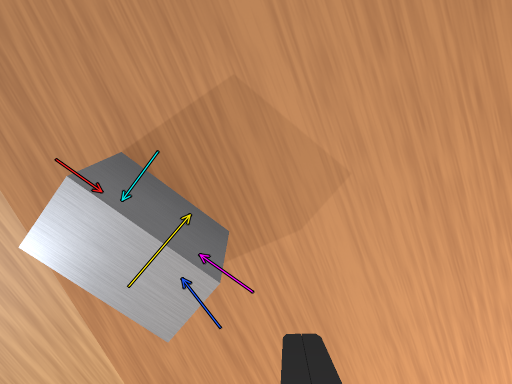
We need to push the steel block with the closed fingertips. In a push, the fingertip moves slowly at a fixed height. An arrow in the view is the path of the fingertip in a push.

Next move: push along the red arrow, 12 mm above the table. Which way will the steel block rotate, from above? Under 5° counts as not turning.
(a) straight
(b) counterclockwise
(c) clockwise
a
